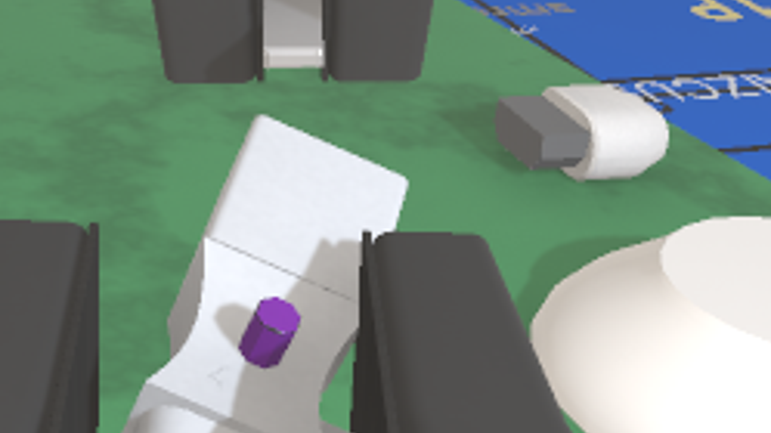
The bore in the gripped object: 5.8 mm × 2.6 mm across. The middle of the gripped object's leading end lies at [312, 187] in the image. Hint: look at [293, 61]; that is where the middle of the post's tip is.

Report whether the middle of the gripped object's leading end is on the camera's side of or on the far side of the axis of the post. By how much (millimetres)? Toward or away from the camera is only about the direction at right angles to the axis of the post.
0.6 mm to the camera's side

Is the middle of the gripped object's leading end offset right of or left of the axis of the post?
right

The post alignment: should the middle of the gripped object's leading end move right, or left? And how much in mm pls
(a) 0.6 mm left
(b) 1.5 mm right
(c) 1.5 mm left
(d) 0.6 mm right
c

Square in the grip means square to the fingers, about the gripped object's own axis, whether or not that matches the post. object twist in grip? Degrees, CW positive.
+18°

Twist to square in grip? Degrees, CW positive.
-18°

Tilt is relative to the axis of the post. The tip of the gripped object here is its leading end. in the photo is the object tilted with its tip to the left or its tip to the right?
right

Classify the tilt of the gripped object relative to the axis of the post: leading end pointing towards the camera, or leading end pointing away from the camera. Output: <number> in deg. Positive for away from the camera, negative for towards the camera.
1

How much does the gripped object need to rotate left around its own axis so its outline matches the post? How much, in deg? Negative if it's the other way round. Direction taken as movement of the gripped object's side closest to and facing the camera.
20

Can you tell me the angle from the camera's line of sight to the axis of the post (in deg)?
36

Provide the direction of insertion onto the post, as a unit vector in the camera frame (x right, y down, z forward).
[0.03, -0.66, 0.75]

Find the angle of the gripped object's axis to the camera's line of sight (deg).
41

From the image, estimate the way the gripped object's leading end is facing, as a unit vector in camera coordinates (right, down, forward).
[0.26, -0.64, 0.73]

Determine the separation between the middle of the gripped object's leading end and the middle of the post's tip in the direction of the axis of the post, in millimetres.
19.0

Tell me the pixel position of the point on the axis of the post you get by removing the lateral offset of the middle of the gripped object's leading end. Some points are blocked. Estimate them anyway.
[294, 193]

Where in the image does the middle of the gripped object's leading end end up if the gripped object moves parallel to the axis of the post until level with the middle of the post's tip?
[309, 55]

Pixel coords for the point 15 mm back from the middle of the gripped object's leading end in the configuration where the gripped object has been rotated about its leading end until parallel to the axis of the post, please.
[315, 310]
